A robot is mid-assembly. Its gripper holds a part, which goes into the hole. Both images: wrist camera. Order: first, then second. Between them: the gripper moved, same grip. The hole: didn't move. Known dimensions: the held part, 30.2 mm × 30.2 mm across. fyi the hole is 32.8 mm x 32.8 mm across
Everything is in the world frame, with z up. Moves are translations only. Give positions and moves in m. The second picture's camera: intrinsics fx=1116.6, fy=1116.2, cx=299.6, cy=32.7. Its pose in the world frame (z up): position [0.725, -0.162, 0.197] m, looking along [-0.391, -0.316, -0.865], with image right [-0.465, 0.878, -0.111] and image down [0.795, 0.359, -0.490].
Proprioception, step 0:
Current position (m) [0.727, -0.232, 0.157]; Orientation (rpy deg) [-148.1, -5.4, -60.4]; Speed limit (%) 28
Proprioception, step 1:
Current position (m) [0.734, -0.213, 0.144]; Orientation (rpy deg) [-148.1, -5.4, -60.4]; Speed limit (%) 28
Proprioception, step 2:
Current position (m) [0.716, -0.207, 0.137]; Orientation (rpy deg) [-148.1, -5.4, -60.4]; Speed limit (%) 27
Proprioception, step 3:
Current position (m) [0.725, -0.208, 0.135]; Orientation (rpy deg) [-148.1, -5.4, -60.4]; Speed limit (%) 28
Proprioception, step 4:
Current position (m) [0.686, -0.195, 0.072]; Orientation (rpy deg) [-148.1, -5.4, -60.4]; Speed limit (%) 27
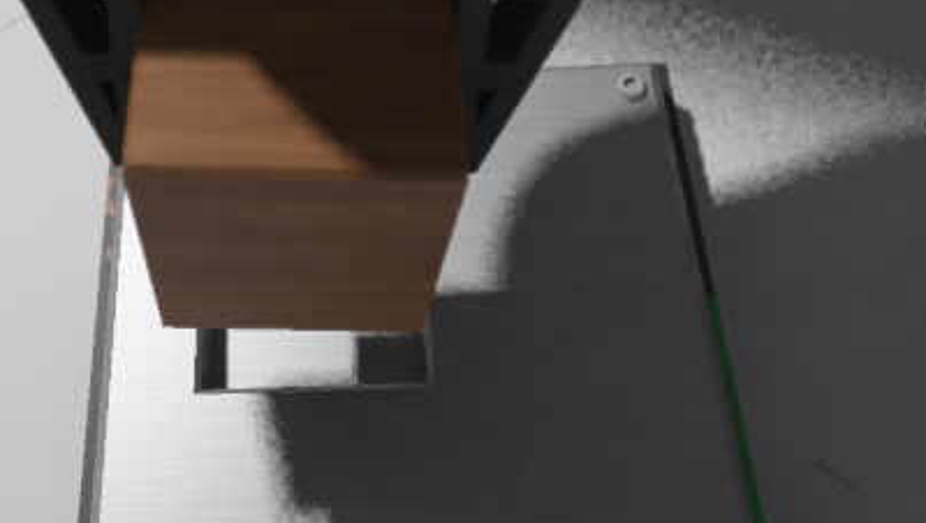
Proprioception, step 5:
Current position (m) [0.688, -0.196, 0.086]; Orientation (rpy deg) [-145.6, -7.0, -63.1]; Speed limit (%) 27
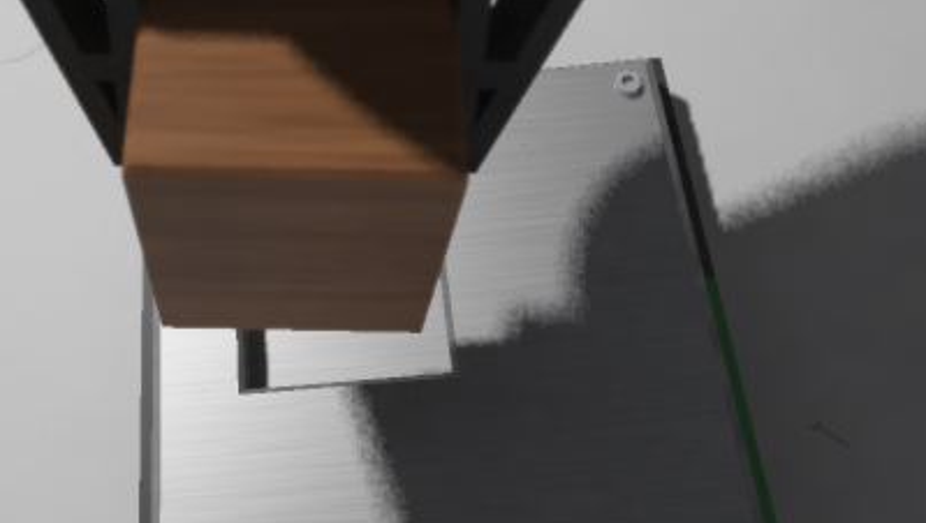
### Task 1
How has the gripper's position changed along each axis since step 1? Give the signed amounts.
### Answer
[-0.046, 0.017, -0.058]
